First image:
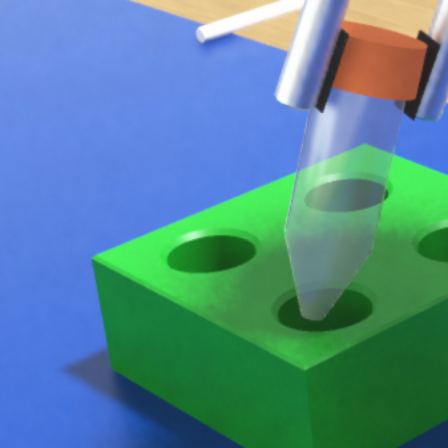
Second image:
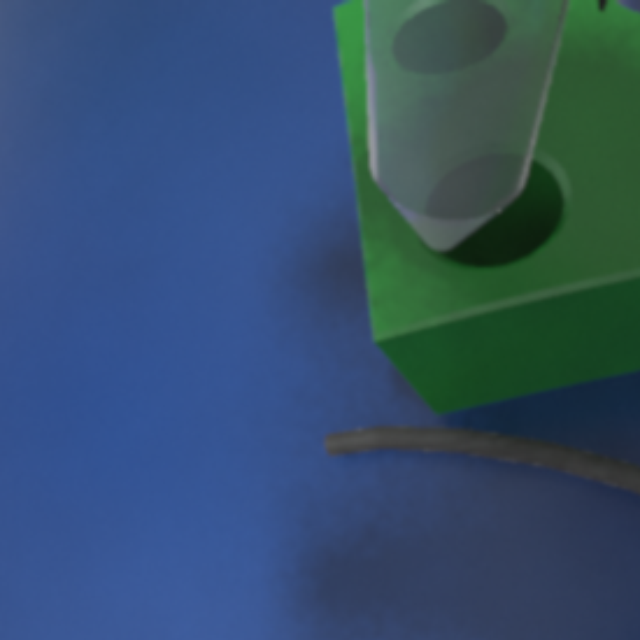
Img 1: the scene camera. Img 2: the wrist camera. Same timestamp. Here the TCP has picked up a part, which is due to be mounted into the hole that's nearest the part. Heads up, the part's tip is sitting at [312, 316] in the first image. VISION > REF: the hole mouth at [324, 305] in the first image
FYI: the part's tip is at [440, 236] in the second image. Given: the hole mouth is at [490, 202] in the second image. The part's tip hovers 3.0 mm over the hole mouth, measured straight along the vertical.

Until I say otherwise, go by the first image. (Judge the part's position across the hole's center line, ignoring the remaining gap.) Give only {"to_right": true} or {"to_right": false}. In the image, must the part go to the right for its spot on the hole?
{"to_right": true}
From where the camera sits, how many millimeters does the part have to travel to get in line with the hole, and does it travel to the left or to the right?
4 mm, to the right
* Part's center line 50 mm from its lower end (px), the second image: [461, 37]
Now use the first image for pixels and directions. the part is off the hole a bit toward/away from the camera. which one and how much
toward, 12 mm
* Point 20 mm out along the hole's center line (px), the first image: [318, 244]
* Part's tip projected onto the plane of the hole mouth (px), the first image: [313, 325]
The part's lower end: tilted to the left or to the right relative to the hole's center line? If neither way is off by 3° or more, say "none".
Left
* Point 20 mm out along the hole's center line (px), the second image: [462, 138]
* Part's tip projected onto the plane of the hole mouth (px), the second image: [445, 244]
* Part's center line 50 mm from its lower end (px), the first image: [347, 150]
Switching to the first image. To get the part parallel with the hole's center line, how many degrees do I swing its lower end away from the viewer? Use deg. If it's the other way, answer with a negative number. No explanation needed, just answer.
+10.2
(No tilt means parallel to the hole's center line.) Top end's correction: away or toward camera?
toward
